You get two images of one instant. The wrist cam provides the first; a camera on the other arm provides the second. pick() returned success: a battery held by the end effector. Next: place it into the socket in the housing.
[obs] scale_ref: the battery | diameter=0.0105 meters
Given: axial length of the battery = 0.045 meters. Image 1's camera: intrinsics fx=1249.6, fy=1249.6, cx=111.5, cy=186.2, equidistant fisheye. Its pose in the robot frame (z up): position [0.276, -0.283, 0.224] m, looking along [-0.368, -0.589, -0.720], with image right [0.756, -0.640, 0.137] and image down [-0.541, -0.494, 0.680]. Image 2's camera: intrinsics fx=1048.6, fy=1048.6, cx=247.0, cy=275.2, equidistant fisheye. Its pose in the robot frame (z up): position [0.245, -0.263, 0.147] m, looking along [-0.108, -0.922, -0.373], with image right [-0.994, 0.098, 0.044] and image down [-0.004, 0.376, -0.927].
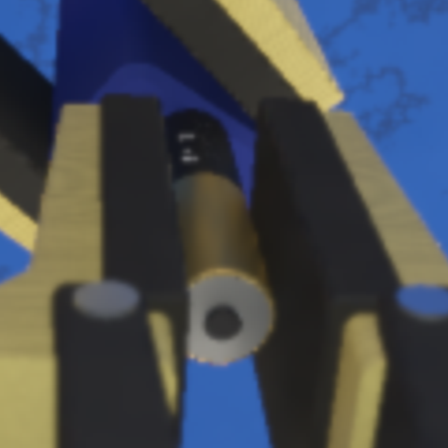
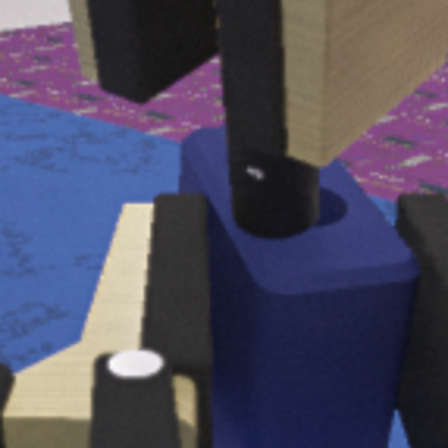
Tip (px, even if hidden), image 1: [189, 146]
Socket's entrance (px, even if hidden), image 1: [184, 179]
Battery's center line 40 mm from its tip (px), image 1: [217, 299]
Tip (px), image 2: [275, 213]
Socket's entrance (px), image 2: [303, 204]
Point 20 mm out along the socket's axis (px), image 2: [319, 53]
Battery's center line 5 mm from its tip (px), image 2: [274, 180]
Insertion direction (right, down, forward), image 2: [-0.06, 0.83, 0.55]
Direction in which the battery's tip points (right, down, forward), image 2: [0.05, 0.74, 0.67]
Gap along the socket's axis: 1 mm
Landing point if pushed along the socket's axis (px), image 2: [275, 221]
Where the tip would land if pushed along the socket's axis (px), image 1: [188, 141]

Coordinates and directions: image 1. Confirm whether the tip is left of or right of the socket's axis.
Right

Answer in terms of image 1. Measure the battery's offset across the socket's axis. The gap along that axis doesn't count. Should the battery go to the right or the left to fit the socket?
It should go to the left.

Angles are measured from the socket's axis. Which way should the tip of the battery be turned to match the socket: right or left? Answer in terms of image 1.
Right

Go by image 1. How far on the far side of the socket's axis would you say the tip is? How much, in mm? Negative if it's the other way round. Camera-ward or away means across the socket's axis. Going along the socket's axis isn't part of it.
-6

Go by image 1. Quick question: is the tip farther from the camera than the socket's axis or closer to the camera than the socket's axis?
Closer

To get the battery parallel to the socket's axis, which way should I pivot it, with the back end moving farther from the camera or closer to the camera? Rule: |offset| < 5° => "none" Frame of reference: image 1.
Farther

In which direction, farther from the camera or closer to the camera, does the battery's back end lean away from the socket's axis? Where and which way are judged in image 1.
Closer

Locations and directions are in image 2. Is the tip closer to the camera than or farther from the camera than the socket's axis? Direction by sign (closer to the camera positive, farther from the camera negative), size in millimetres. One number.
5
